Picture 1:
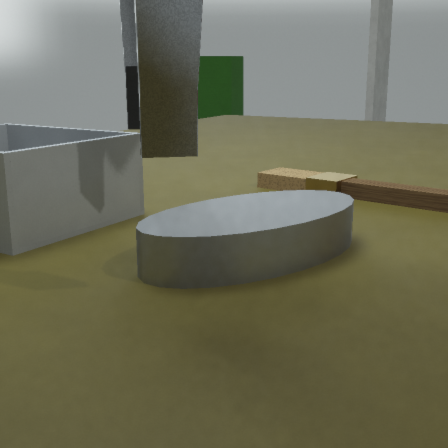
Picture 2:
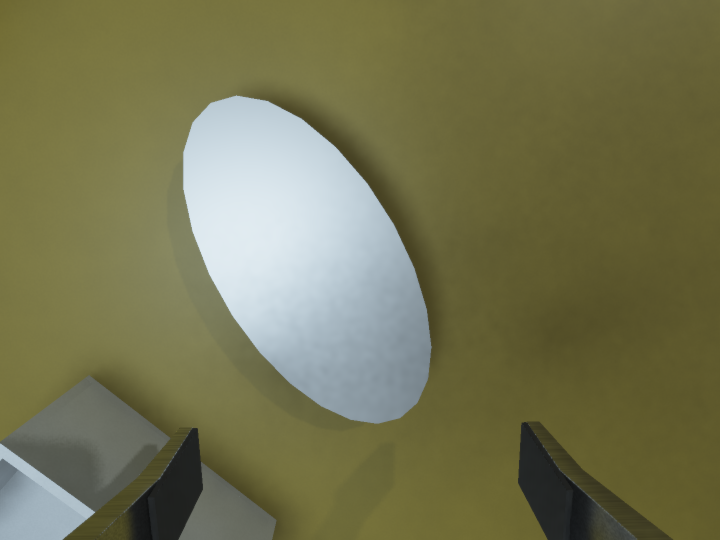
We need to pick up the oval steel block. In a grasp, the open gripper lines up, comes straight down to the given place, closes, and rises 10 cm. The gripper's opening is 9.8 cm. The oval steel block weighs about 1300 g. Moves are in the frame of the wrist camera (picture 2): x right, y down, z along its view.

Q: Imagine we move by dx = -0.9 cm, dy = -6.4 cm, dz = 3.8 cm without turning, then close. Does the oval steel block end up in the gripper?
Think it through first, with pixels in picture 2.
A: Open fingertips: [209, 255] and [462, 251]
Their height above the table: 1.3 cm
Way in: a finger hits the oval steel block at [199, 248].
Answer: No.
